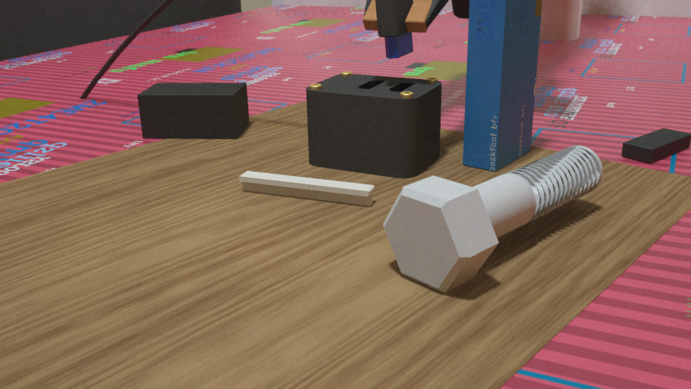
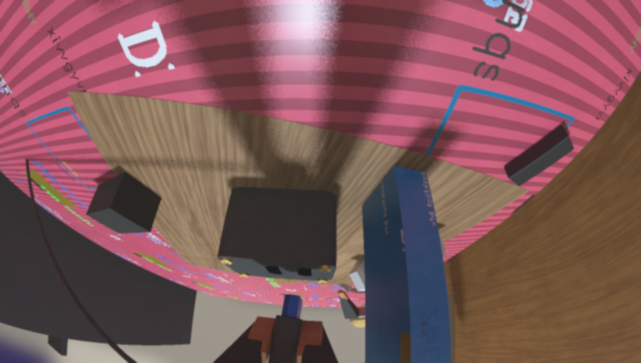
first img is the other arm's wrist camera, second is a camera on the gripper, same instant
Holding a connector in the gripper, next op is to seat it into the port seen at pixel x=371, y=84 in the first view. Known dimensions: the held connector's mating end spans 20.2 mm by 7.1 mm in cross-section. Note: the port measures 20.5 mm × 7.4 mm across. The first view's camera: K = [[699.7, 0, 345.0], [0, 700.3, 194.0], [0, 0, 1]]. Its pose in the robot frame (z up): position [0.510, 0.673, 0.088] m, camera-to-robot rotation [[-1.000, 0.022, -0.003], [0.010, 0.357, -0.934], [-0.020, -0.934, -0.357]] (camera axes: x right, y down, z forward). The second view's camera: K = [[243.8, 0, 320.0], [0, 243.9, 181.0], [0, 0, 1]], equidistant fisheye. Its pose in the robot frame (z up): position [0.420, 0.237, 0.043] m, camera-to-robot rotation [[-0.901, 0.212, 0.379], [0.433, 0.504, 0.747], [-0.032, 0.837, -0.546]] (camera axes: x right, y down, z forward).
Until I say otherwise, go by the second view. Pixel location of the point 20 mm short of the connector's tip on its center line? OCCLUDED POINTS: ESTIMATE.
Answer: (287, 337)
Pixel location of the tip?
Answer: (294, 296)
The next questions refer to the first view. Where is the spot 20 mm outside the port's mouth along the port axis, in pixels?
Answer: (370, 42)
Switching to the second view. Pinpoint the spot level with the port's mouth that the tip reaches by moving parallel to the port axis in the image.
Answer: (295, 269)
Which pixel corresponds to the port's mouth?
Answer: (273, 270)
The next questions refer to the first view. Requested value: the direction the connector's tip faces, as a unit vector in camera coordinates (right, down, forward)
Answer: [0.10, 0.95, 0.31]
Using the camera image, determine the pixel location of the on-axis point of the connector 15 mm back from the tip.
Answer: (396, 23)
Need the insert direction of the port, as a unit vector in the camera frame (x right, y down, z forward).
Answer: [0.02, 0.93, 0.36]
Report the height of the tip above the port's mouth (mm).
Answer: 13.7
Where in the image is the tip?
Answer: (398, 55)
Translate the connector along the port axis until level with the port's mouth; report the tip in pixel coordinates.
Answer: (398, 83)
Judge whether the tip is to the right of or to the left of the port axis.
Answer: right
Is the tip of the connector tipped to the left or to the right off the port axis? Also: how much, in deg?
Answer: 4.8° right
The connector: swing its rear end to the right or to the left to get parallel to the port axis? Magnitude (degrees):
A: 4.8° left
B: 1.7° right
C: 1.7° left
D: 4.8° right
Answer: D
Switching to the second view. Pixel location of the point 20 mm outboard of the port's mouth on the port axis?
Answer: (270, 308)
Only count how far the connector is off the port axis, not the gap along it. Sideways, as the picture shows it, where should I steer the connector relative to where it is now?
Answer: Further left
